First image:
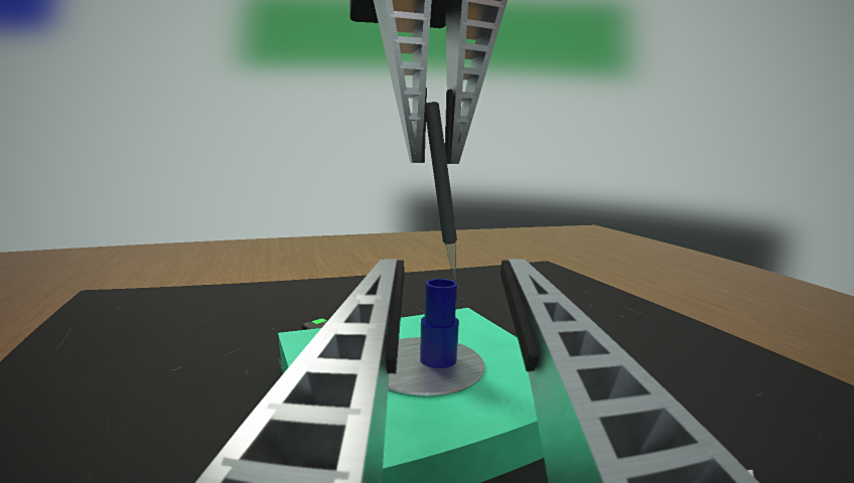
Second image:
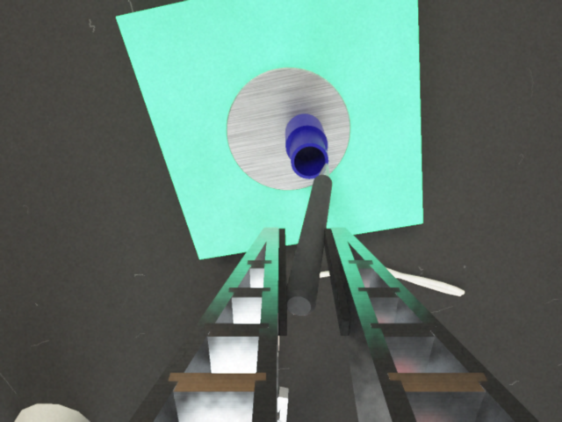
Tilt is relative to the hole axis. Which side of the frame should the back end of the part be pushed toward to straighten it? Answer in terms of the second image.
Right

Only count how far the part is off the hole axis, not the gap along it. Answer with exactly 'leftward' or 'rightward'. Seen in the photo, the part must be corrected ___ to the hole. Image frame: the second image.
leftward

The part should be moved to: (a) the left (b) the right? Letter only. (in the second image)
a

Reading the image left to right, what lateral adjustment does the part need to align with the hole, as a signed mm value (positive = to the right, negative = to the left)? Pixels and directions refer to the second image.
-6.6 mm

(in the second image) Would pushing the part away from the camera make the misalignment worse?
Yes

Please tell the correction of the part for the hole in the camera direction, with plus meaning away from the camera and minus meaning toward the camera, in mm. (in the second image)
-2.6 mm

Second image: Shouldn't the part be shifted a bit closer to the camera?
Yes
